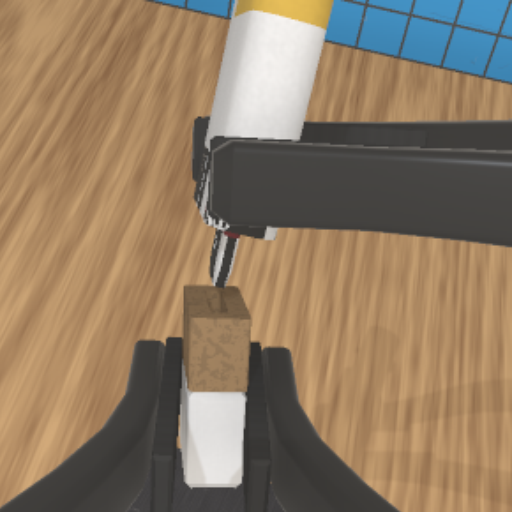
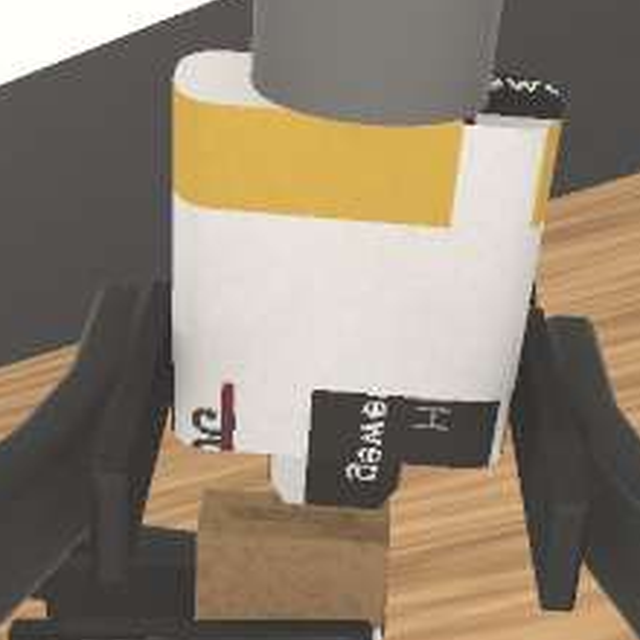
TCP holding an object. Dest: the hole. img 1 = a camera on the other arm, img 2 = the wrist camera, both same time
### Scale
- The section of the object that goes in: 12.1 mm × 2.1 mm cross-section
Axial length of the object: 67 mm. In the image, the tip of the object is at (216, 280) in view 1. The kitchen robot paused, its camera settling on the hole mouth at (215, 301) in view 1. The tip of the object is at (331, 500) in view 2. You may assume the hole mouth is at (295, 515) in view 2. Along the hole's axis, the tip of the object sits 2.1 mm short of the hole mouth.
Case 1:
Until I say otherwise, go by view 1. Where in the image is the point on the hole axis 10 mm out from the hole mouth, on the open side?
(219, 225)

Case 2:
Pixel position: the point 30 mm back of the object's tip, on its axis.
(269, 49)

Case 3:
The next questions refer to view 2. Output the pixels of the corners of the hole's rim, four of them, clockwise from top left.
(231, 505), (359, 513), (359, 526), (229, 518)

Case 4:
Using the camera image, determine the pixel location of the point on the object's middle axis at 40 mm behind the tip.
(367, 111)

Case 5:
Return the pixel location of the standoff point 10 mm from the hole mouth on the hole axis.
(300, 422)

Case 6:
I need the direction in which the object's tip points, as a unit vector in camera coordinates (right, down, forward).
[-0.08, 0.78, 0.63]

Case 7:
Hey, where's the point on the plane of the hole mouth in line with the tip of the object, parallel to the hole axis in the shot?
(330, 519)

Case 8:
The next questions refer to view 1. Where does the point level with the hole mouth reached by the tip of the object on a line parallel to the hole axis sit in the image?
(216, 295)

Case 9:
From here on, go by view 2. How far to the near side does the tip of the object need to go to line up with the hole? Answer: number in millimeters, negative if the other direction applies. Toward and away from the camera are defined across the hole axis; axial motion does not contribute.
-0.3

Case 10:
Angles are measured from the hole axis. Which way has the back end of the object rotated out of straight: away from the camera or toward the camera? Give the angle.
Toward the camera, 10°

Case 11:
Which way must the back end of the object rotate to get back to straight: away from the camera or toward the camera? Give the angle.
Away from the camera, 10°

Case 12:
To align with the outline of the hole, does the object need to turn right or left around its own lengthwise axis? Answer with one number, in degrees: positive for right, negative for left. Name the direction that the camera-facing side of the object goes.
0

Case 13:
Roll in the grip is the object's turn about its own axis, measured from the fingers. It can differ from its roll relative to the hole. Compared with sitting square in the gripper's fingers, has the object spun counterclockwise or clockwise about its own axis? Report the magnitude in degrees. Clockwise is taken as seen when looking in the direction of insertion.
0°

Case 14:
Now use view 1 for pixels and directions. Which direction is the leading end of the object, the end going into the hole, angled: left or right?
left

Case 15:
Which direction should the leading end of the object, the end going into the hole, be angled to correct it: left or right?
right
